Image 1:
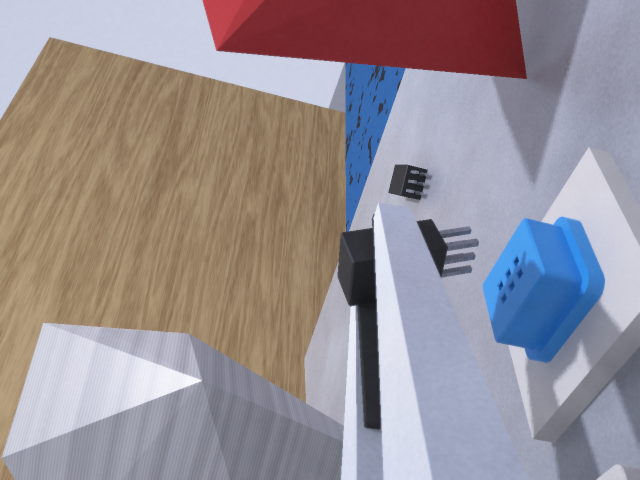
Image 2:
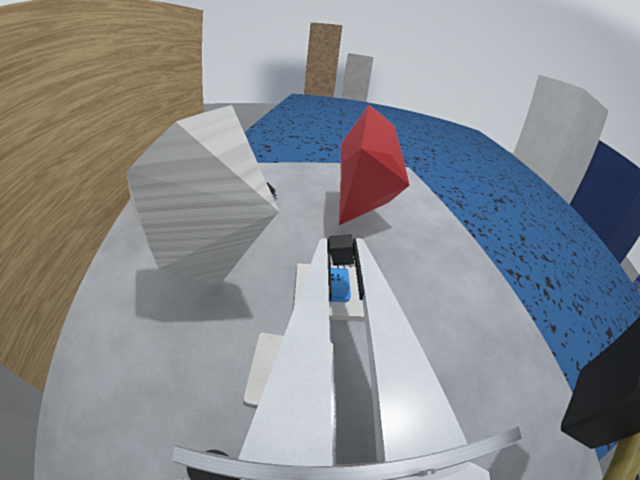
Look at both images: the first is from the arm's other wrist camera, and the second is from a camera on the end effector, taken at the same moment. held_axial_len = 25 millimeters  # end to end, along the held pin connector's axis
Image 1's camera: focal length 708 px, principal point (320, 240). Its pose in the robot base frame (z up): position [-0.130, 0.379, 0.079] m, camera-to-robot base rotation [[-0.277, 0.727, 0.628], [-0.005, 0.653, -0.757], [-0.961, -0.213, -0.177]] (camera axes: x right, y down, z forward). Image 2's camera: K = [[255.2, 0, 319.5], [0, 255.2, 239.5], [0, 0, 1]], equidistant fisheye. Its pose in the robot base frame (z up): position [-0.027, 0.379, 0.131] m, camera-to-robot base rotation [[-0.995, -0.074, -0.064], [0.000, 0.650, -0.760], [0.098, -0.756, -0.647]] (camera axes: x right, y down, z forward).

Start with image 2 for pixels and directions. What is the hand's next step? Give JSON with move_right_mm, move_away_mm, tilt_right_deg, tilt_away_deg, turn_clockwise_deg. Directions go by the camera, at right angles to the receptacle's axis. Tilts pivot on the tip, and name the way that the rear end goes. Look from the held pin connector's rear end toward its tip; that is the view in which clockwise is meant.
{"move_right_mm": -5.1, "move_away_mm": -1.2, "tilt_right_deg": 10, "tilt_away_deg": 18, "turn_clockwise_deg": 0}

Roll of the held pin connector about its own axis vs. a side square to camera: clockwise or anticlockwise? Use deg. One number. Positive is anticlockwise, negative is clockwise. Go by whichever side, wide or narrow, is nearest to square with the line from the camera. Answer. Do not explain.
-4
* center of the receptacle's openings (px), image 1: (509, 279)
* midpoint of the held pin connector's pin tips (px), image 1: (470, 249)
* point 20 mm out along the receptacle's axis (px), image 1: (415, 259)
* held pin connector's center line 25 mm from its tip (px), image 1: (345, 269)
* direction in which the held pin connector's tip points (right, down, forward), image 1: [0.97, -0.15, 0.21]
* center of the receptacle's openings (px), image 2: (332, 276)
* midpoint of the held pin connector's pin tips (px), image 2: (344, 265)
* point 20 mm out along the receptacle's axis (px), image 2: (337, 253)
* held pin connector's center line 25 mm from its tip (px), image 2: (340, 241)
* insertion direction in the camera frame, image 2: [-0.10, 0.76, 0.65]
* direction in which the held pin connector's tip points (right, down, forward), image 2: [0.15, 0.56, 0.82]
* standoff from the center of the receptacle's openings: 11 mm
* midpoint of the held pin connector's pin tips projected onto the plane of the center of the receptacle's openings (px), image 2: (341, 277)
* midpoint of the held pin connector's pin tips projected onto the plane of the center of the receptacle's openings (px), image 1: (521, 261)

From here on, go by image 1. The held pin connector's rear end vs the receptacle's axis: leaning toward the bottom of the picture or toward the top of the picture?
down

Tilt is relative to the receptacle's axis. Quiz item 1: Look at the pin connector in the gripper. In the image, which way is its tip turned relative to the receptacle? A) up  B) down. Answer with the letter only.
A
